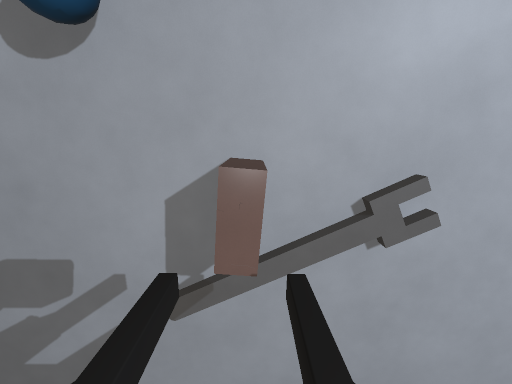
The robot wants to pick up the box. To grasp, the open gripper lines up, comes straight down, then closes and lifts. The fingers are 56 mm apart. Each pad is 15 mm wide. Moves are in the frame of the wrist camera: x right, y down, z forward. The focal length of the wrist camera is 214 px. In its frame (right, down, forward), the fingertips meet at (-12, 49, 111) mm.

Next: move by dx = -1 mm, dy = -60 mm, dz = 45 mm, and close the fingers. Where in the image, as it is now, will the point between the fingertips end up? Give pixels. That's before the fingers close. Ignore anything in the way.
(237, 176)

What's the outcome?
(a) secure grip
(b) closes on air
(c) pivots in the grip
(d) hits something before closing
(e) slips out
a

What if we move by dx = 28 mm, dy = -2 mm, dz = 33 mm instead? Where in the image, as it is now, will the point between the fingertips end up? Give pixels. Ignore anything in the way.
(279, 260)

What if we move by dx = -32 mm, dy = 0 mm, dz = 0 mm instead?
(170, 286)

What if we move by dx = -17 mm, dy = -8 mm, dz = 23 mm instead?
(208, 257)
